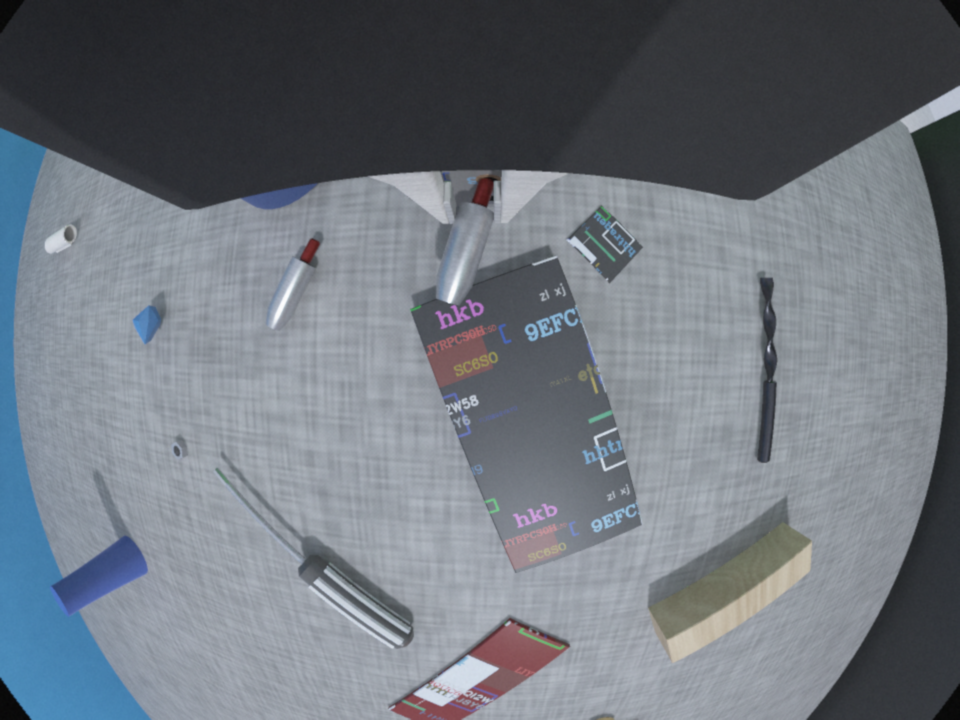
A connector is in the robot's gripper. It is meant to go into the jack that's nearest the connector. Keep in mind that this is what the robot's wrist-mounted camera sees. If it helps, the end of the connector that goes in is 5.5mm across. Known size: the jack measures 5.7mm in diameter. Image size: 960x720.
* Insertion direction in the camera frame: [0.07, -1.00, -0.04]
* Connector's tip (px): (487, 180)
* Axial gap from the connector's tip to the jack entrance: 0.6 mm
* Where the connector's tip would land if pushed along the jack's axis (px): (487, 178)

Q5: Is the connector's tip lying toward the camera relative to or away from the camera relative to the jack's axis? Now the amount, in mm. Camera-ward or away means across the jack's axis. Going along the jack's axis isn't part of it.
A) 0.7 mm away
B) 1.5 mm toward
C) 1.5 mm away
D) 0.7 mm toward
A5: B

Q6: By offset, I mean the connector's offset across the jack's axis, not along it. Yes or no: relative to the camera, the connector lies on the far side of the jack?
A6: No
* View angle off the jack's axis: 64.2°

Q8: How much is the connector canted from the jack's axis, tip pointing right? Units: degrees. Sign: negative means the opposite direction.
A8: +13.4

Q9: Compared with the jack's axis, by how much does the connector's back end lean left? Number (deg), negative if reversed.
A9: +13.4
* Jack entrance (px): (489, 180)
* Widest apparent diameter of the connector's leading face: 12 px
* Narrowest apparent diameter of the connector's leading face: 4 px

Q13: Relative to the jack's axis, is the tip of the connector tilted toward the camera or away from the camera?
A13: Toward

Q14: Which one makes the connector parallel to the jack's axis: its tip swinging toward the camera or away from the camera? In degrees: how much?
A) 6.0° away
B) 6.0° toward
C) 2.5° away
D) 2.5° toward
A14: A
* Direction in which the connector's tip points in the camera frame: [0.30, -0.94, -0.13]
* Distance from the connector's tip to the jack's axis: 1.6 mm
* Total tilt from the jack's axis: 14.6°
